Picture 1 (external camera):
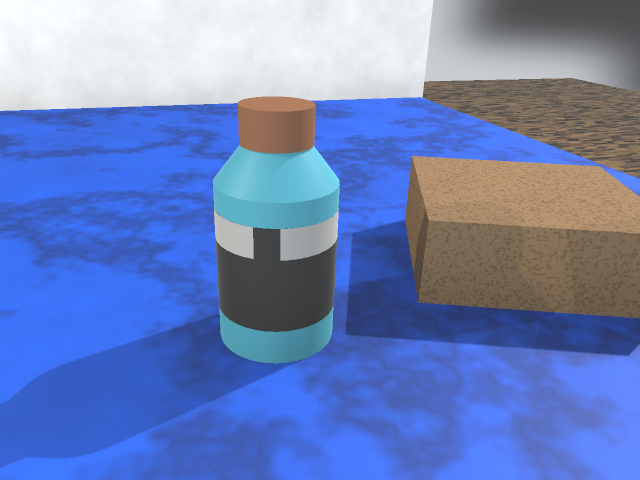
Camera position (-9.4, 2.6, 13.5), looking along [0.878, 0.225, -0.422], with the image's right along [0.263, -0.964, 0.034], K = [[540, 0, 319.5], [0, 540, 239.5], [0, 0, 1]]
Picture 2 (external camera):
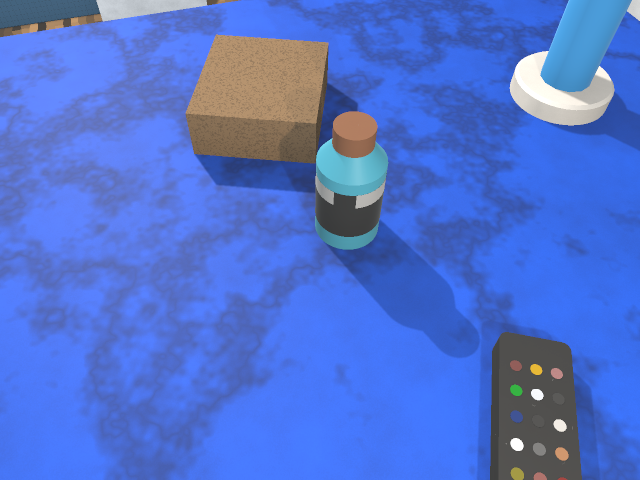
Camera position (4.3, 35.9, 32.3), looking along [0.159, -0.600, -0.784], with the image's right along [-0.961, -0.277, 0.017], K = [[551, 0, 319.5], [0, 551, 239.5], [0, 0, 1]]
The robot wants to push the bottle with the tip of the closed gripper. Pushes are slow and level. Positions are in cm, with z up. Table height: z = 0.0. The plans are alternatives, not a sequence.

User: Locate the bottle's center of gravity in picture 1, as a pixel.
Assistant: (276, 242)

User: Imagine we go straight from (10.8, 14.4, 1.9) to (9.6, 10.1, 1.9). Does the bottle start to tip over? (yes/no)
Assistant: no

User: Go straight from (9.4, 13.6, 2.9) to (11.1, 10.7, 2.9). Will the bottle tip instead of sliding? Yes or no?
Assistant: No

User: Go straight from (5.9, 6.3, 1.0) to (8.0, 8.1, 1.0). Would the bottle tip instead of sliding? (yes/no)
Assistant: no
